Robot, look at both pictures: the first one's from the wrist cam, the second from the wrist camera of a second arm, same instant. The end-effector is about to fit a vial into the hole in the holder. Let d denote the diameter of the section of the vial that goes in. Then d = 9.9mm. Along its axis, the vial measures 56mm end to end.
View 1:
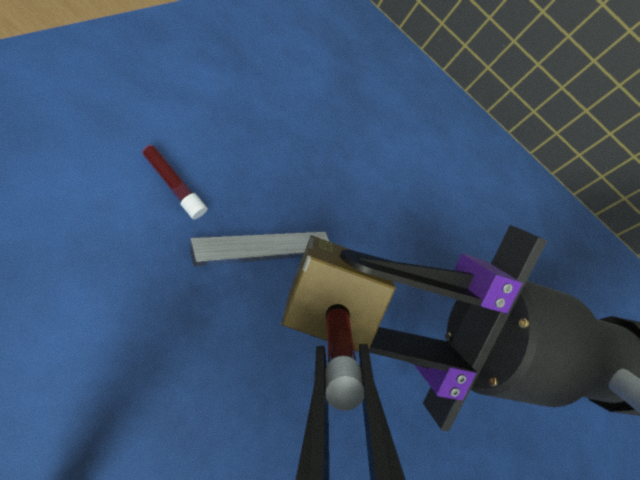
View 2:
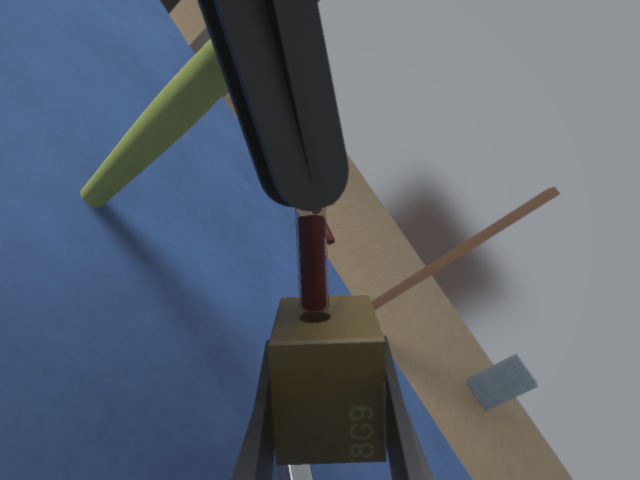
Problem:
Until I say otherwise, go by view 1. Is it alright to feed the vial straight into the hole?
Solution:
Yes. It's lined up and straight, so slide it straight in.
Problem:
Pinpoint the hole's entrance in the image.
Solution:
(337, 315)
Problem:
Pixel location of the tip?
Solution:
(337, 318)
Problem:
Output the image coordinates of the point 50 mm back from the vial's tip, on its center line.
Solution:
(344, 382)
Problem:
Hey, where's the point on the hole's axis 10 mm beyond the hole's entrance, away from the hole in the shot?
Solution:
(338, 325)
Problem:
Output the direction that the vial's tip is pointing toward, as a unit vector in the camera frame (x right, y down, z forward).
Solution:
[0.00, -0.23, 0.97]
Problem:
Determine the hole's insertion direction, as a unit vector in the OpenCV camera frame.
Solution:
[0.01, -0.23, 0.97]
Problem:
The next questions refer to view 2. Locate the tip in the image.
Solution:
(314, 309)
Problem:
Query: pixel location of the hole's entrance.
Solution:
(314, 316)
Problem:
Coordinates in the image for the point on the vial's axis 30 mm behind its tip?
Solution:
(310, 220)
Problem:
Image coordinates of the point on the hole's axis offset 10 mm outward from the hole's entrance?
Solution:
(313, 288)
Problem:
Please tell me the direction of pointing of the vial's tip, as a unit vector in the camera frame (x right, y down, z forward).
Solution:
[0.03, 0.98, 0.21]
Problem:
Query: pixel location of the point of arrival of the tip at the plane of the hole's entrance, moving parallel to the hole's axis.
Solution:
(314, 316)
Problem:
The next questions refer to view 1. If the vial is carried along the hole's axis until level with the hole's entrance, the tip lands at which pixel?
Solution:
(337, 315)
